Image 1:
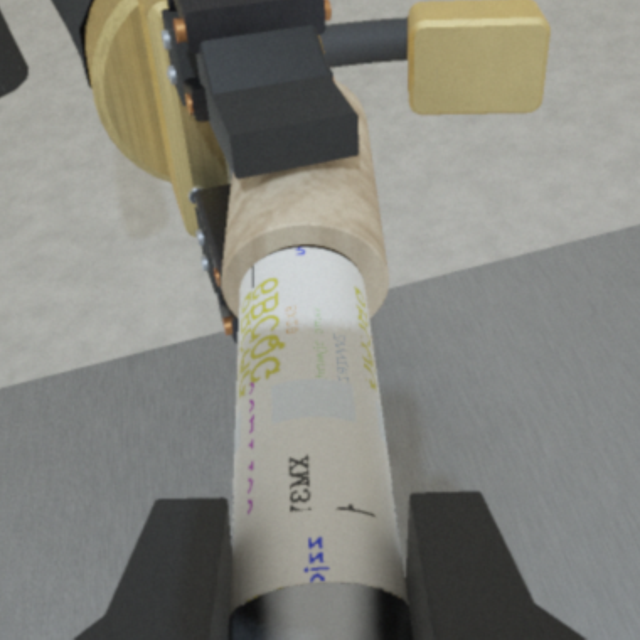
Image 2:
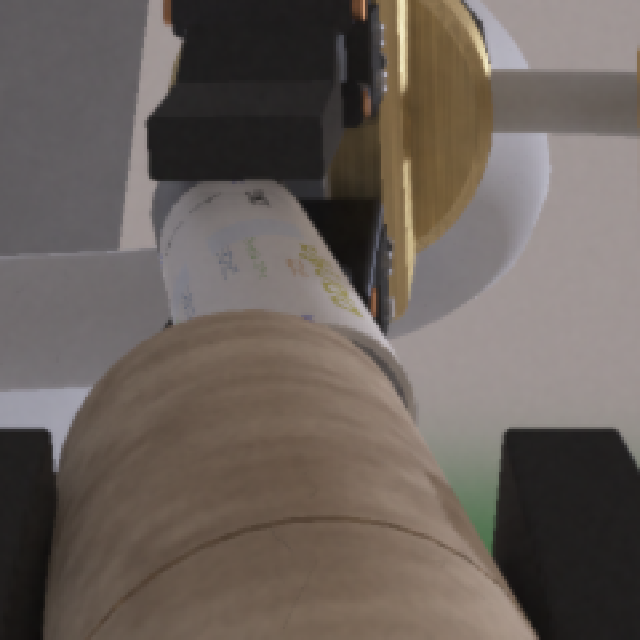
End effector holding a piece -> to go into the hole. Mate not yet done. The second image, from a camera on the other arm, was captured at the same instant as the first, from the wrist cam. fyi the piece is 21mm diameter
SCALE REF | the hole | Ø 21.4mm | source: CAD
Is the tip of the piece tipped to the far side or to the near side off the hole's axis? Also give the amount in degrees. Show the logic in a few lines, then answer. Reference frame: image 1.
If it were straight, the piece would be seen about 45° from end-on
It's seen about 47° from end-on
Its back end leans 47 - 45 = 2° to the far side, so its tip points to the near side
So: Near side, 2°

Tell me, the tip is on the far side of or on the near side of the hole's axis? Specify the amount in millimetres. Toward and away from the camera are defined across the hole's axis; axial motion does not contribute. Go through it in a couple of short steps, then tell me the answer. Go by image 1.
Image 1: tip at (302, 291), hole at (305, 287)
Image 2: tip at (311, 431), hole at (239, 483)
Let g be the gap along the axis, d the offset away from image 1's camera, and s the offset to the right in image 1
s ≈ -0.6 mm
In image 1 it looks 0.7 mm out along the axis: 0.71 g + 0.71 d = 0.7
In image 2 it looks 7.6 mm across the axis (right is positive): -0.99 d + 0.15 s = 7.6
Solving: g = 8.8 mm, d = -7.8 mm
So: Near side, 7.8 mm

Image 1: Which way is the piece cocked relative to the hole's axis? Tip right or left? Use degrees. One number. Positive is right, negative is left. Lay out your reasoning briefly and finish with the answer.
Tip at (302, 291)
50 mm back along its center line: (318, 598)
If it were straight, that would be at (306, 594)
The difference has a component of 11.7 px right
At about 8.47 px/mm, that's 11.7 / 8.47 = 1.4 mm
Its back end leans asin(1.4 / 50) = 2° that way, so its tip points left
So: -2

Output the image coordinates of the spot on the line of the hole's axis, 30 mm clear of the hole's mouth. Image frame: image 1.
(308, 425)

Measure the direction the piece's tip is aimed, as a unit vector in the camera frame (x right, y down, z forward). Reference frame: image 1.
[-0.06, -0.67, 0.74]

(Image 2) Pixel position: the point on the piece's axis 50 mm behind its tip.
(238, 252)

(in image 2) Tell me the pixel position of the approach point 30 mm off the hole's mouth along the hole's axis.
(208, 346)

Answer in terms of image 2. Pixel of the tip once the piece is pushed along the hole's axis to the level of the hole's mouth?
(329, 478)

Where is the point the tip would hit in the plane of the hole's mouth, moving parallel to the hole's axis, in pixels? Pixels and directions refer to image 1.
(302, 256)
